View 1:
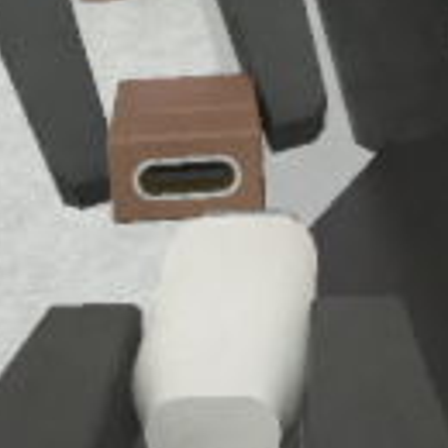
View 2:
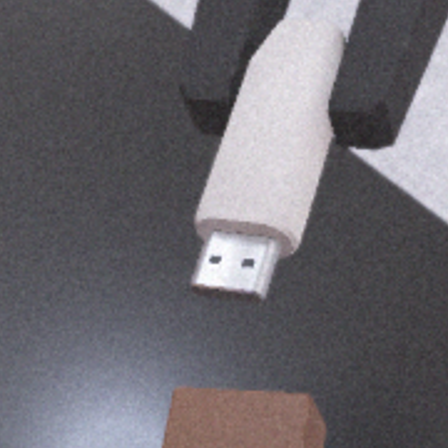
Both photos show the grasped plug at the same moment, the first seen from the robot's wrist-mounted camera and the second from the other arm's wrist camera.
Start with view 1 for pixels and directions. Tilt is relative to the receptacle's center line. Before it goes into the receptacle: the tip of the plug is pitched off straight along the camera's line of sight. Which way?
Toward the lens

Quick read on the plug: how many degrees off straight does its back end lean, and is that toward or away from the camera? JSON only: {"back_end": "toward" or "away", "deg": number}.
{"back_end": "away", "deg": 3}

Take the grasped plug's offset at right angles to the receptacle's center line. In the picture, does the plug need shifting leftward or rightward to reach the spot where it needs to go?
It needs shifting leftward.

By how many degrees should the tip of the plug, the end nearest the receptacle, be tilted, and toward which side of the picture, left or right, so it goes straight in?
6° to the left

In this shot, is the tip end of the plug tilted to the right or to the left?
It's tilted to the right.

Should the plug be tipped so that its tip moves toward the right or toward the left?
Its tip should move toward the left.
